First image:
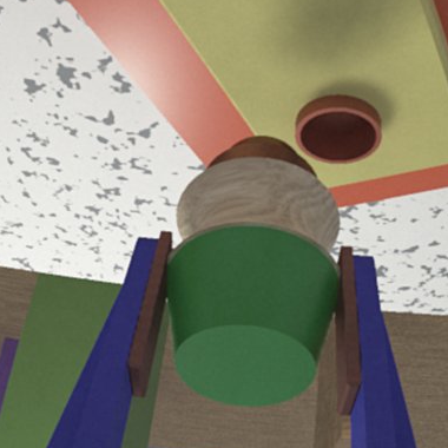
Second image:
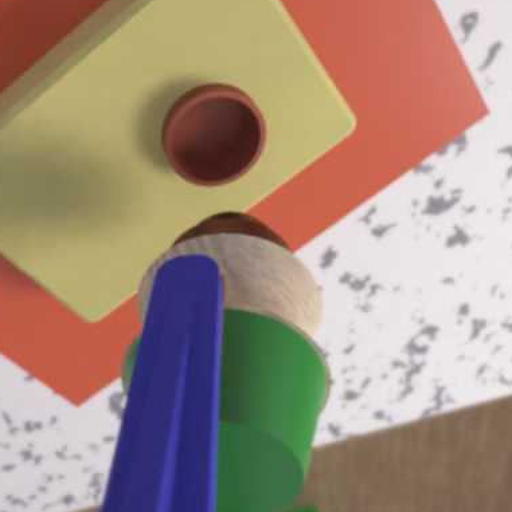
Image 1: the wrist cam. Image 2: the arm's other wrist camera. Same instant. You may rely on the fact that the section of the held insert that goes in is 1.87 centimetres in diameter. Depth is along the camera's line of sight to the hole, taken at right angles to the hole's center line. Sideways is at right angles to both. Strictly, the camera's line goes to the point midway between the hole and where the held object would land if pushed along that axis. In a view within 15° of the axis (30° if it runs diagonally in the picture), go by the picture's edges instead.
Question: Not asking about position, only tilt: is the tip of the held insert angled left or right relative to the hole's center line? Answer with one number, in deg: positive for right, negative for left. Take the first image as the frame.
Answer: -2

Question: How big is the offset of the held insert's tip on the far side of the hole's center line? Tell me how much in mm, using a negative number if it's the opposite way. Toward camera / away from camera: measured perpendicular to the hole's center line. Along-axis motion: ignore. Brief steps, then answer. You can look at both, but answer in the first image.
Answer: The first image: tip at x=262, y=167, hole at x=338, y=137
The second image: tip at x=231, y=247, hole at x=216, y=140
Let g be the gap along the axis, d the offset away from the first image's camera, and s the offset to the right in the first image
s ≈ -17.7 mm
In the first image it looks 7.1 mm out along the axis: 0.76 g + 0.64 d + 0.05 s = 7.1
In the second image it looks -8.1 mm across the axis (right is positive): 0.96 d + 0.27 s = -8.1
Solving: g = 13.4 mm, d = -3.5 mm
Final answer: -3.5

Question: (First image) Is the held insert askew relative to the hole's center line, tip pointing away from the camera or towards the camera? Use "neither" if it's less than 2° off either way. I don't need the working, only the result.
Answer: away
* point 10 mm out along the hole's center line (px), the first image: x=337, y=169
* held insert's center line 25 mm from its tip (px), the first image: x=256, y=241
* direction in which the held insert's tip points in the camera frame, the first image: [0.10, -0.59, 0.80]
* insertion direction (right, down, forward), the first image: [0.12, -0.79, 0.60]
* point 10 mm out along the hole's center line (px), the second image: x=228, y=162
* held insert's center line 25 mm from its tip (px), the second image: x=227, y=328
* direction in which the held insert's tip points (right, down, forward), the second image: [0.10, -0.59, 0.80]
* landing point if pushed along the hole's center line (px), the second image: x=216, y=214
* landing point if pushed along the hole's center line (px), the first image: x=266, y=124
